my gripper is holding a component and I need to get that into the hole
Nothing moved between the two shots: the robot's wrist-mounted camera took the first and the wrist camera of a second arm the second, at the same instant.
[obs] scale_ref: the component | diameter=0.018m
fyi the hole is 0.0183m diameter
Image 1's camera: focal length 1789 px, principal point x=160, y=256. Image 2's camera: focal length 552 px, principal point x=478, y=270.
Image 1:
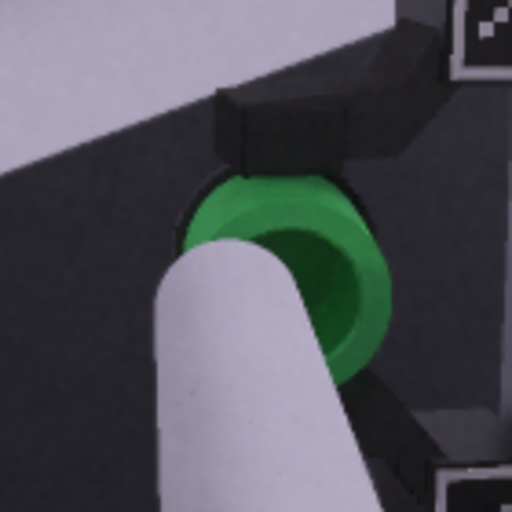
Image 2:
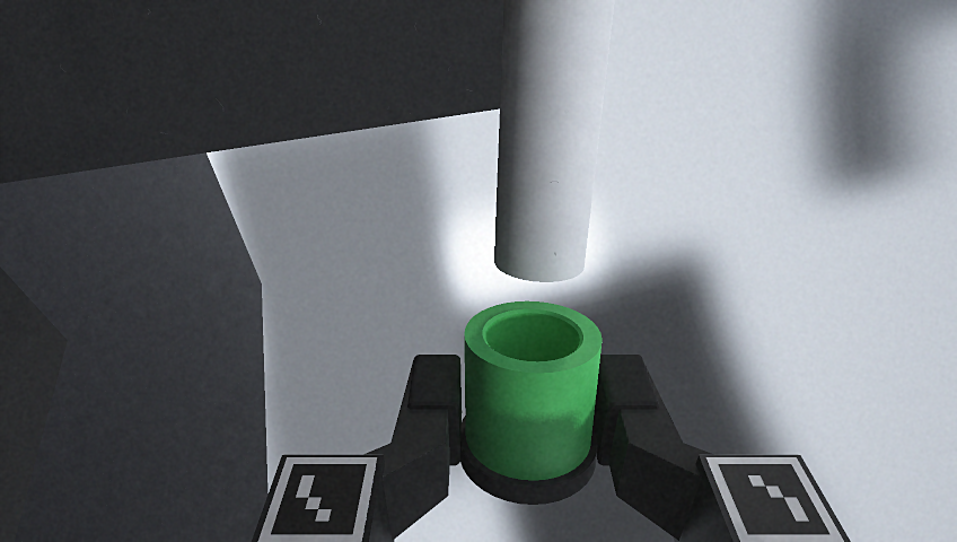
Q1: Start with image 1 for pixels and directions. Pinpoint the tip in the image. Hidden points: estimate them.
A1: x=227, y=310

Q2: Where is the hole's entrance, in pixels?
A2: x=290, y=300

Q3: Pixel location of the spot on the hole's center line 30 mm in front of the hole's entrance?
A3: x=311, y=366

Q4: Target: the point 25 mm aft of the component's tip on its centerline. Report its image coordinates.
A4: x=238, y=363

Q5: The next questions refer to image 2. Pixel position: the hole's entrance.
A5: x=532, y=333

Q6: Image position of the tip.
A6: x=538, y=262

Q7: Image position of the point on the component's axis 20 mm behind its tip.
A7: x=546, y=163

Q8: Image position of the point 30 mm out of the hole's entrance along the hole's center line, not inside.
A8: x=539, y=182

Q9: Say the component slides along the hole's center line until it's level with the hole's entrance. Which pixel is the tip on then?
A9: x=536, y=311

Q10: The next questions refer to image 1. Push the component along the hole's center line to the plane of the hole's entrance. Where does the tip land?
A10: x=223, y=288

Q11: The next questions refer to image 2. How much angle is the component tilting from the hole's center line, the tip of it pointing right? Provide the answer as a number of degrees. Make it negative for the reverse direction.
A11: -1.3

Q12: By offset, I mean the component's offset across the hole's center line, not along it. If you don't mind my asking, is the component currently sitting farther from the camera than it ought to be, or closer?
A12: farther

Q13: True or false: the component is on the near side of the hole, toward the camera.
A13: False

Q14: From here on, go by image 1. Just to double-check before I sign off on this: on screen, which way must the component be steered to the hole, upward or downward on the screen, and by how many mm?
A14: Downward, 1.6 mm
